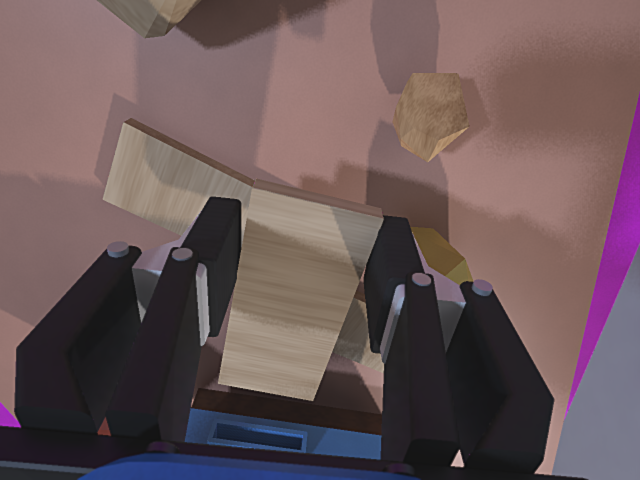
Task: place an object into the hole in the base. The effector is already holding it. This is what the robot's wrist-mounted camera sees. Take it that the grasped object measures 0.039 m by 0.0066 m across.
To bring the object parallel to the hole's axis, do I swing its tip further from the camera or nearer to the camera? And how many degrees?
nearer, 1 degree
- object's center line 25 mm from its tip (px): (278, 344)

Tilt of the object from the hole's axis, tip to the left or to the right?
left

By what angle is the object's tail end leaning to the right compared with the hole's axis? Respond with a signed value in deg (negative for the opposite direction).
6

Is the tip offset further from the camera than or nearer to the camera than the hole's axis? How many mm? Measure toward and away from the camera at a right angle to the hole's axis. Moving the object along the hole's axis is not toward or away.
further, 2.0 mm

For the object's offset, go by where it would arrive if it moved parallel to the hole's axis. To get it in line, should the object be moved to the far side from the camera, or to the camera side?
To the camera side, 2.0 mm.
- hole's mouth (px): (258, 436)
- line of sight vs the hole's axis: 31 degrees
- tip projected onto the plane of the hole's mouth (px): (261, 432)

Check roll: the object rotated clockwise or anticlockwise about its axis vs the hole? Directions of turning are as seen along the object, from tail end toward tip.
anticlockwise

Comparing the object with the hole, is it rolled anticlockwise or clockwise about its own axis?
anticlockwise
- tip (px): (267, 385)
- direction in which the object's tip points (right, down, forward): [-0.24, 0.81, 0.53]
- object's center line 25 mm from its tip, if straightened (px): (271, 343)
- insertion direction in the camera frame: [-0.14, 0.83, 0.53]
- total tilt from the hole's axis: 6 degrees
